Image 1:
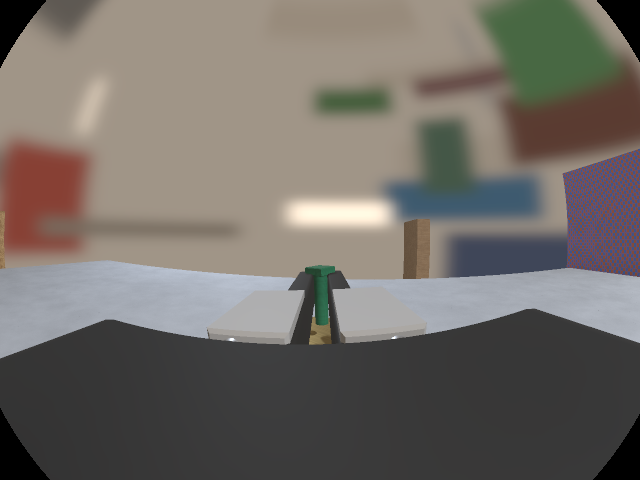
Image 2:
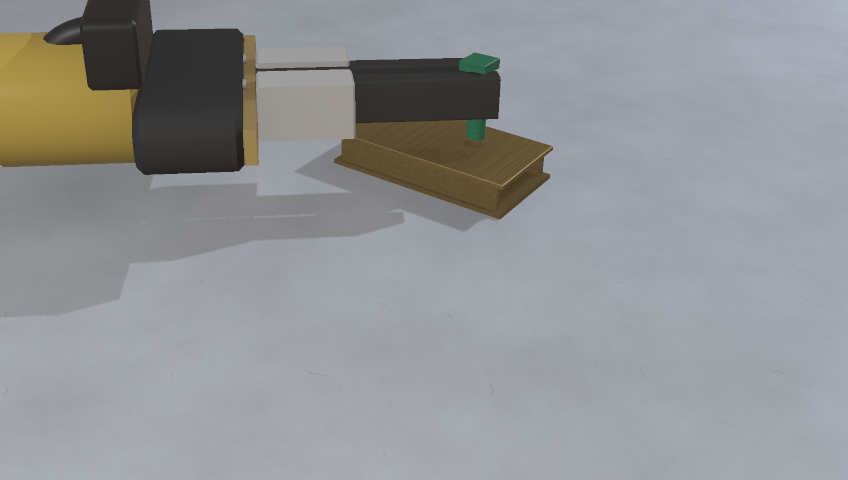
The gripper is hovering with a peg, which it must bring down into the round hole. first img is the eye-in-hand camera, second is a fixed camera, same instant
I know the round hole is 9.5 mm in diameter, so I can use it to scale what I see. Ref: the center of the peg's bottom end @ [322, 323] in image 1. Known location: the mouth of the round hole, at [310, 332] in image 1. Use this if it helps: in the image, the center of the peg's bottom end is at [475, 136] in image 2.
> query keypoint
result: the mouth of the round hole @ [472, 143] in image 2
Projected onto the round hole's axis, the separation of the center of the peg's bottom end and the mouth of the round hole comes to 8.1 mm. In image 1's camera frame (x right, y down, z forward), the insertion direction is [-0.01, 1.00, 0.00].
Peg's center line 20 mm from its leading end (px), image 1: [321, 296]
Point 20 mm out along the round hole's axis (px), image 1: [310, 307]
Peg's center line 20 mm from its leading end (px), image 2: [477, 99]
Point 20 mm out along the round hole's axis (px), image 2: [474, 107]
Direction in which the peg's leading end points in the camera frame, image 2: [-0.03, 0.87, 0.48]
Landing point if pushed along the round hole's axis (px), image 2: [474, 151]
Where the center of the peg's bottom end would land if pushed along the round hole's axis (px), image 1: [321, 333]
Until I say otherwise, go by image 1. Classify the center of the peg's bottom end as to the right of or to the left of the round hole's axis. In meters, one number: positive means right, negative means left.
0.0084
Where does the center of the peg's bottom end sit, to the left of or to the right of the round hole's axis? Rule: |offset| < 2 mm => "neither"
Right
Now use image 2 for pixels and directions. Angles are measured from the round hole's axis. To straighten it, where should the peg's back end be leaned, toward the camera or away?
It should be leaned toward the camera.
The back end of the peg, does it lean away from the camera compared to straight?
Yes
